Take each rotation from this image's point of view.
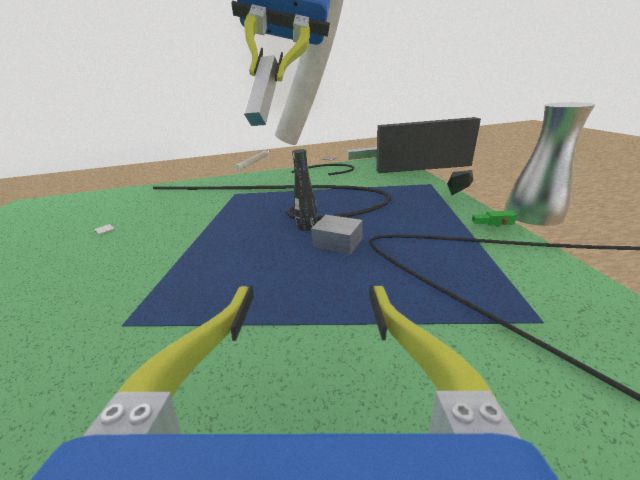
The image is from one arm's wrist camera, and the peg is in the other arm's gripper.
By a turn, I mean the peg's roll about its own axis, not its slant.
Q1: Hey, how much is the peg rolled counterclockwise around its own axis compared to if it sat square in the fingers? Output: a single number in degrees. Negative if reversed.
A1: 21
